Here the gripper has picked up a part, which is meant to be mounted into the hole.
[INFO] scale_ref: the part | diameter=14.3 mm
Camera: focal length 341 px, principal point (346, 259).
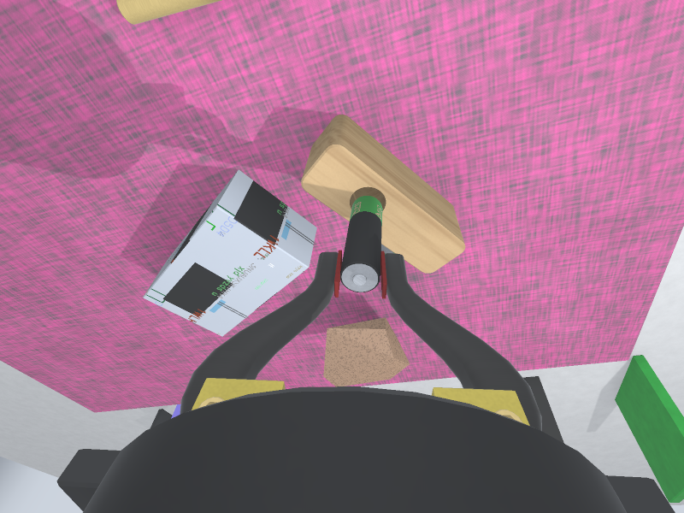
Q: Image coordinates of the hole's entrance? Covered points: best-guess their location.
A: (367, 202)

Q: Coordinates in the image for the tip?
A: (367, 209)

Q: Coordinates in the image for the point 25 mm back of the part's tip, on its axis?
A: (364, 238)

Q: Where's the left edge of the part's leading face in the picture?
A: (352, 208)

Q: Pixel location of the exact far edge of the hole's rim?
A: (367, 217)

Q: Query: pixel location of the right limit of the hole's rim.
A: (385, 203)

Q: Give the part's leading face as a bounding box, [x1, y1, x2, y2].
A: [352, 195, 382, 222]

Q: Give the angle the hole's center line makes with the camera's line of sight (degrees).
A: 33

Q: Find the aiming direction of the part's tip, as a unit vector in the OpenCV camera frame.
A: [0.10, -0.60, 0.79]

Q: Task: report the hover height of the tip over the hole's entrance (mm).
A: 1

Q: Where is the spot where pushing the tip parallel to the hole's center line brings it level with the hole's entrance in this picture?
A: (367, 208)

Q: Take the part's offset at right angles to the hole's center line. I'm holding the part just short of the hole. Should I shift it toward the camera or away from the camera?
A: I should shift it toward the camera.

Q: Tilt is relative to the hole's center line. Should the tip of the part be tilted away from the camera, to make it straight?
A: No

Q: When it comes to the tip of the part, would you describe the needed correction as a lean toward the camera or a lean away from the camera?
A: Toward

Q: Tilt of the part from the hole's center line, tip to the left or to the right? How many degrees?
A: 2 degrees right

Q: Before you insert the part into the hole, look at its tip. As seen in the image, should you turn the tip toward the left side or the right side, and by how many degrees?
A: The left side, 2 degrees
